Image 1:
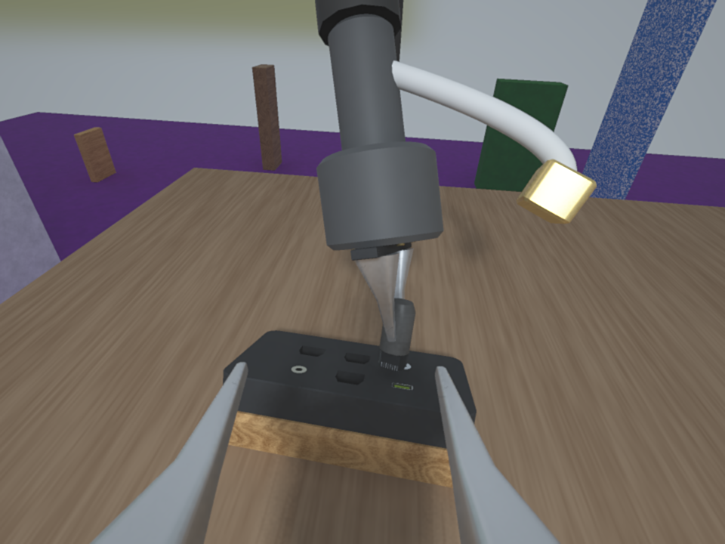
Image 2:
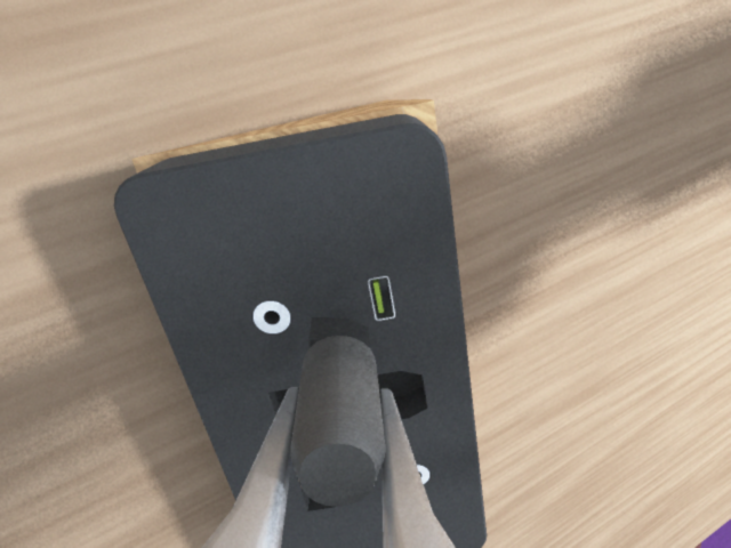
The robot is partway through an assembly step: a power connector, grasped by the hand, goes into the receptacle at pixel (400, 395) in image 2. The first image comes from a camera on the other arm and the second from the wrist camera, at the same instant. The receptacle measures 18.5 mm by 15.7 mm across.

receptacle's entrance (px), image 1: (349, 377)
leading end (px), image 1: (391, 365)
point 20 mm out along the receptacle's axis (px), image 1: (352, 349)
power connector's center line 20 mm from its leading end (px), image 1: (396, 337)
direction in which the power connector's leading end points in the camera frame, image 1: [-0.13, 0.97, 0.22]
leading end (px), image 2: (339, 346)
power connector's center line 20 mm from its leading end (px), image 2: (339, 391)
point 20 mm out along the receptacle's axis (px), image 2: (406, 444)
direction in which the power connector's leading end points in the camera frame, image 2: [-0.04, -0.38, 0.92]
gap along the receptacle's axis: 0.7 cm
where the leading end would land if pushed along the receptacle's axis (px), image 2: (340, 332)
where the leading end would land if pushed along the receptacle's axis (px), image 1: (390, 375)
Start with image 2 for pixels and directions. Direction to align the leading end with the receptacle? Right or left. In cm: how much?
1.7 cm right
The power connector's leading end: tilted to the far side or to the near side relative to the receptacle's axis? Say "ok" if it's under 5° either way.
ok
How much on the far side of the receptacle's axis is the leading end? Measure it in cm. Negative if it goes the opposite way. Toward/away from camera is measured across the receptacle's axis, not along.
-2.4
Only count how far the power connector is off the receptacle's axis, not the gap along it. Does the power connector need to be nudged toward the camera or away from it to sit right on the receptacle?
Away from it
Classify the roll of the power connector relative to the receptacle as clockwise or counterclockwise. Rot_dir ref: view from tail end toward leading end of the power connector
clockwise
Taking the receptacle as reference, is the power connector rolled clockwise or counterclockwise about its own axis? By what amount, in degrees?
12° clockwise
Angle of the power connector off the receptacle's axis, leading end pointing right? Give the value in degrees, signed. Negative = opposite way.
-1
